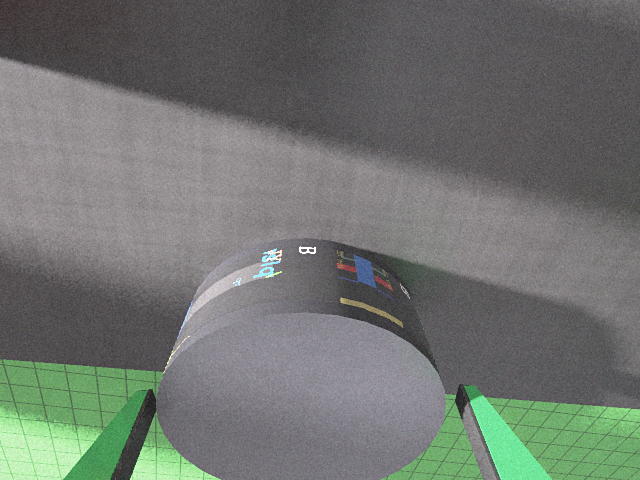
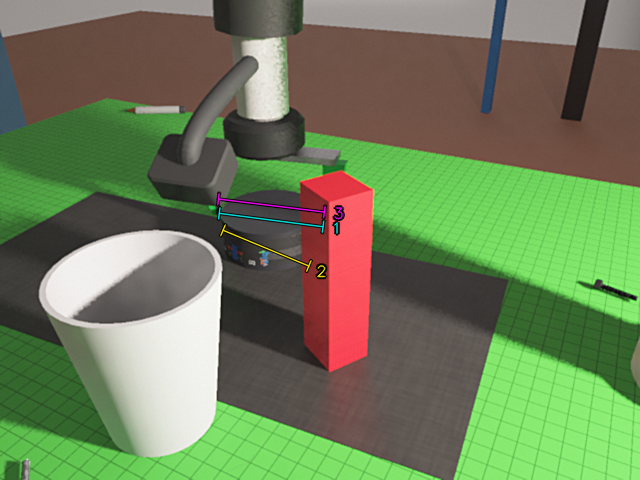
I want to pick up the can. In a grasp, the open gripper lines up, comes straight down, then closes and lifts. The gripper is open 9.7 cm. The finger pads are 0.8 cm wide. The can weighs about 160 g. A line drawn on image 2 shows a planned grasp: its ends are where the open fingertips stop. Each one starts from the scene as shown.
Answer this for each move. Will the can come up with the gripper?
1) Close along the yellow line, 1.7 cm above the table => No.
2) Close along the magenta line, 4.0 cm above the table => No.
